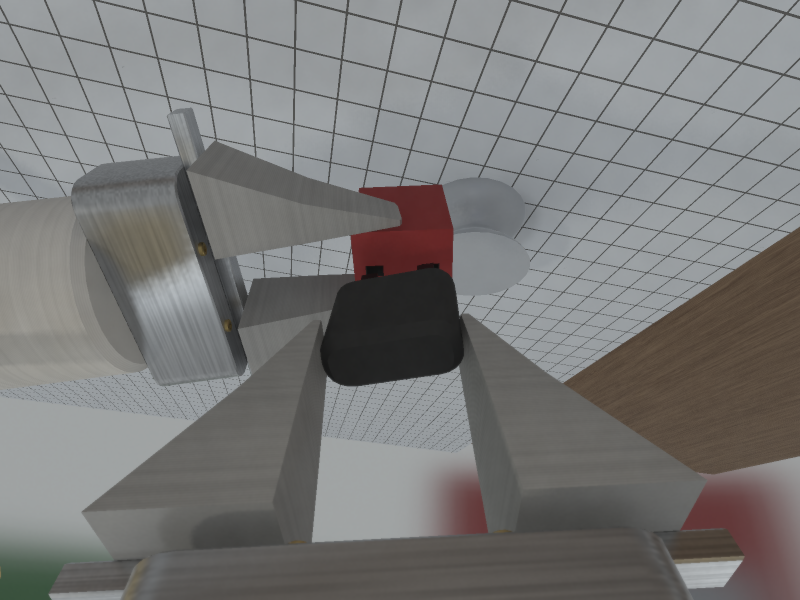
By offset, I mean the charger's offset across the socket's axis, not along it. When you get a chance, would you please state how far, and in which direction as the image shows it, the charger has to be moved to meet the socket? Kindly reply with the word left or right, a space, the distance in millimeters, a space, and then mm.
right 1.7 mm
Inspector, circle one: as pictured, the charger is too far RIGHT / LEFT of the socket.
Left
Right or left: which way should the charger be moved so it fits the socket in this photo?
right
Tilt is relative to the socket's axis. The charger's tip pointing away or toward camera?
away
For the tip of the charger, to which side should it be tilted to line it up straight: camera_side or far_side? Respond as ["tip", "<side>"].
["tip", "camera_side"]
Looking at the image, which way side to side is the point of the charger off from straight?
Right
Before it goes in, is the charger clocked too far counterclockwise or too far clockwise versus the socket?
counterclockwise
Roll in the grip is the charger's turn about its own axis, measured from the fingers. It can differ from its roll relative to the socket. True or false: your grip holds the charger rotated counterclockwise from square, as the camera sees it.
True
